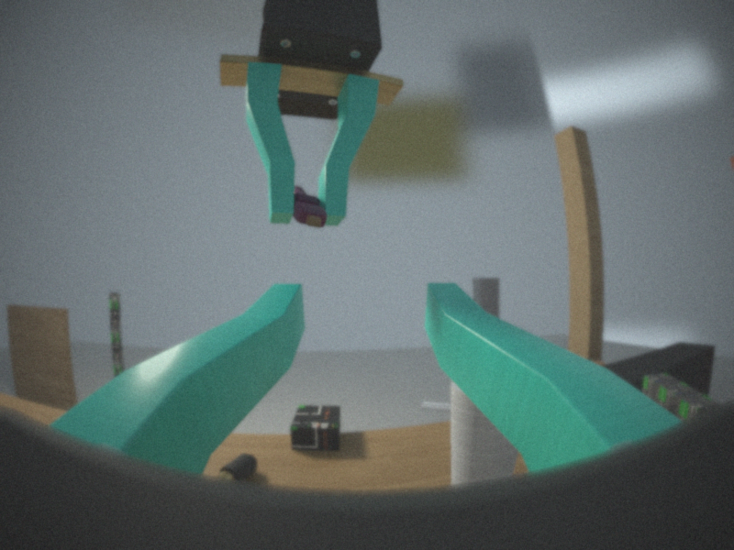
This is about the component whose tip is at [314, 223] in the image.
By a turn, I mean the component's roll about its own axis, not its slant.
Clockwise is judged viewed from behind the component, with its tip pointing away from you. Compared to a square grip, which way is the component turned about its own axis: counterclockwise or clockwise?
counterclockwise
